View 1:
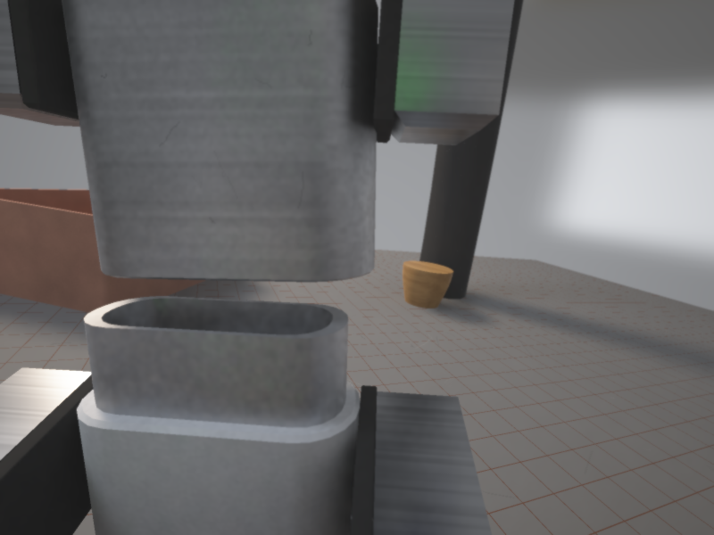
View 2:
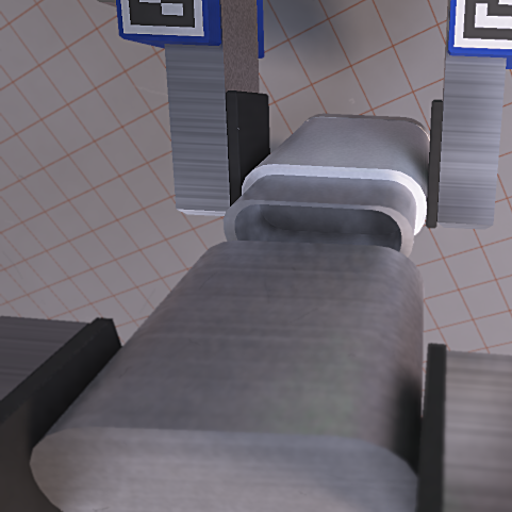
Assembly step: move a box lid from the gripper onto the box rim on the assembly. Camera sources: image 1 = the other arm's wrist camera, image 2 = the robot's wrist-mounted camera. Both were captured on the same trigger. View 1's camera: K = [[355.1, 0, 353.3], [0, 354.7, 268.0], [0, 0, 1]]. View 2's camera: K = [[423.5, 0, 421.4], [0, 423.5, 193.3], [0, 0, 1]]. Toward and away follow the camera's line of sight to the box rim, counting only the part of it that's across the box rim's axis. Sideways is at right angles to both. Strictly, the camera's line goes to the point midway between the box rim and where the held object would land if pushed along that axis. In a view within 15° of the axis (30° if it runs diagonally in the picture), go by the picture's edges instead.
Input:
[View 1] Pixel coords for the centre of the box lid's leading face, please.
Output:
(243, 266)
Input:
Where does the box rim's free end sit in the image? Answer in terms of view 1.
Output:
(221, 314)
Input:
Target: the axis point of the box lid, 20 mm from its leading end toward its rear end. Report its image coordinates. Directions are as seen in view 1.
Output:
(235, 129)
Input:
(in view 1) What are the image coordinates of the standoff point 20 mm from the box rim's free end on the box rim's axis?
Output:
(213, 162)
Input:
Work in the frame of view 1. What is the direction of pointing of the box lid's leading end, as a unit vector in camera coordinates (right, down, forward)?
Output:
[0.00, 0.98, 0.20]
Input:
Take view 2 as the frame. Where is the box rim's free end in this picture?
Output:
(318, 235)
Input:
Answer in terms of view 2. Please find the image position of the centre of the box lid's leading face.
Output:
(311, 287)
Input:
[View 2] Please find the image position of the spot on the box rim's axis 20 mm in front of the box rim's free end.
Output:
(280, 308)
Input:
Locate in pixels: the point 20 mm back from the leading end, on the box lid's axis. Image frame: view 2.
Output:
(274, 378)
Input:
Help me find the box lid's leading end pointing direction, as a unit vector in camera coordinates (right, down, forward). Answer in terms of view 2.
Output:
[0.01, -0.42, 0.91]
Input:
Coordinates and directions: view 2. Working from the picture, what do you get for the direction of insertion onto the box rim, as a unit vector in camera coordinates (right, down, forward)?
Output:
[0.04, -0.42, 0.91]
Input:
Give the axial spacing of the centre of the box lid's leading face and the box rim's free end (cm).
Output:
0.51 cm
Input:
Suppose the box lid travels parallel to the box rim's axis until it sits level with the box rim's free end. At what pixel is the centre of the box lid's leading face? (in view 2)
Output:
(318, 270)
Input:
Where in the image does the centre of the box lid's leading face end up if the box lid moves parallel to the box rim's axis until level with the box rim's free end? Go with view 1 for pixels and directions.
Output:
(244, 298)
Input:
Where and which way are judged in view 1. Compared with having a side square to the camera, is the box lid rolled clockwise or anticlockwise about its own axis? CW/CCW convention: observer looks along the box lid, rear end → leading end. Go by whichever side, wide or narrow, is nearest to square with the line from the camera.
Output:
Clockwise
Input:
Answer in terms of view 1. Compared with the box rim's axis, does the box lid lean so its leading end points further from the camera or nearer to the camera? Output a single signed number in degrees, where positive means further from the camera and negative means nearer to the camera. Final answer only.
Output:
-1
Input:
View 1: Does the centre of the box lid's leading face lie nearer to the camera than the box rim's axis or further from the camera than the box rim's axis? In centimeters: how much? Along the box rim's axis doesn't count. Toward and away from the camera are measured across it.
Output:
Further, 0.69 cm
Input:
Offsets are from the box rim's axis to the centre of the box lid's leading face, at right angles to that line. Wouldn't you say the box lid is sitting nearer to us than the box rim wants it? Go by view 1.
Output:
No
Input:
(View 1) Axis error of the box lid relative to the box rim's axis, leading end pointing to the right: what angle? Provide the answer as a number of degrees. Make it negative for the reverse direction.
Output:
1
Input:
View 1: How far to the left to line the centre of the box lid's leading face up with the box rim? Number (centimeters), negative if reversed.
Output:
0.34
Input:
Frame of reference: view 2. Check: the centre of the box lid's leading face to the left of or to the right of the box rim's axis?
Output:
Right
